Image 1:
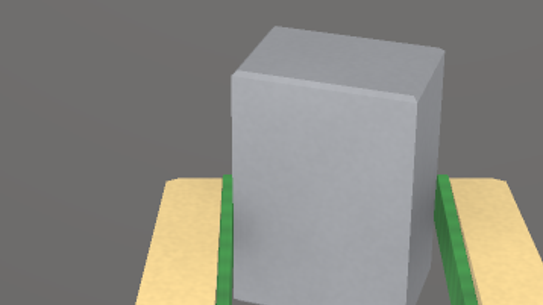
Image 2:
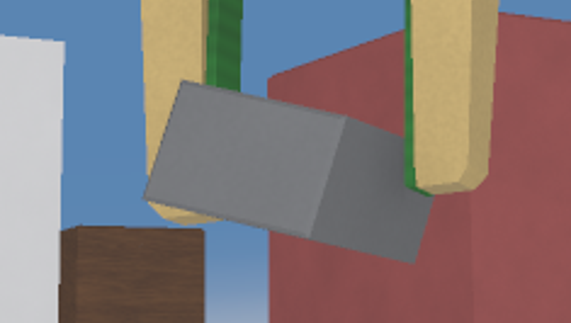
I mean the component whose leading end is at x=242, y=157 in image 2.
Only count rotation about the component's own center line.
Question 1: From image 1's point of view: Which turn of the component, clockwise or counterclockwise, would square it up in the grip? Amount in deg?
18.9° counterclockwise

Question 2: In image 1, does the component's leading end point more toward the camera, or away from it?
Toward

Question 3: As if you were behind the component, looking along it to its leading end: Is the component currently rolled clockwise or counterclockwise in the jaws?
Counterclockwise

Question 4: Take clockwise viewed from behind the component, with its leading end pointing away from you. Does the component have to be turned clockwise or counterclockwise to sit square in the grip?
Clockwise

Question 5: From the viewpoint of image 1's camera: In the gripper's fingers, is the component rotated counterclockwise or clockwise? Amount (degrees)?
18.9° clockwise
